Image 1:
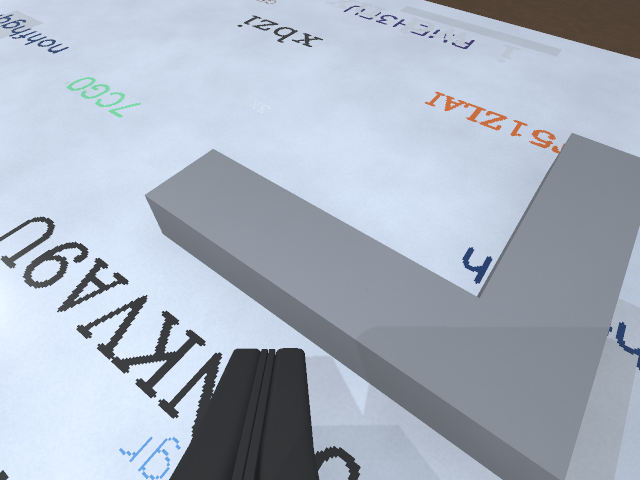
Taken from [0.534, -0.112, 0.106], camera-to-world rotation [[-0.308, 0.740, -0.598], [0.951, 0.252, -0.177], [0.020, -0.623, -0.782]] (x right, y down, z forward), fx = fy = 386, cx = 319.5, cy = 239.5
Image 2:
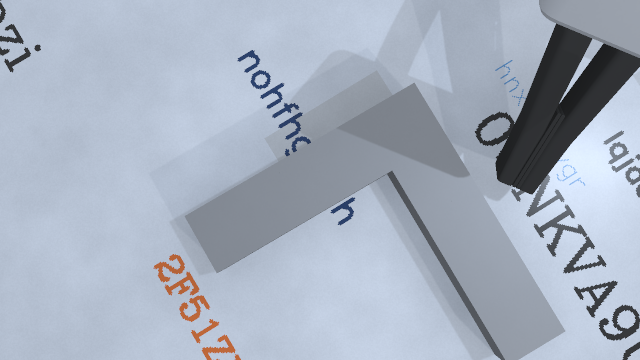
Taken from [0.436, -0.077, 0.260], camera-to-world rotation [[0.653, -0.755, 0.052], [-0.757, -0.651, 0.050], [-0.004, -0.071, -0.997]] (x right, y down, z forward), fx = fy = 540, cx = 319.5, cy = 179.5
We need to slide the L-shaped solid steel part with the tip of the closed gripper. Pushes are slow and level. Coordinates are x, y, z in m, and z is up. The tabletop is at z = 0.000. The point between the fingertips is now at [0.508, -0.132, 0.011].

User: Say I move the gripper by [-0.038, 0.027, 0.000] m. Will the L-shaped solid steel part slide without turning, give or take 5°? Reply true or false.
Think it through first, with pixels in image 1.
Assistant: The push goes from [269, 383] to [405, 284].
In image 1, it goes mostly right.
The center of mass is at [436, 266]. Projected to the push's height, it's at [438, 262].
The push's line passes through the center of mass.
Pushing right, through the center of mass, slides it with almost no turn.
Answer: true

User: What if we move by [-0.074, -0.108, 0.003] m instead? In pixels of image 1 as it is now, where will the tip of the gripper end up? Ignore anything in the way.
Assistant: [89, 116]

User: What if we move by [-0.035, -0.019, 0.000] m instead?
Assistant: [257, 252]
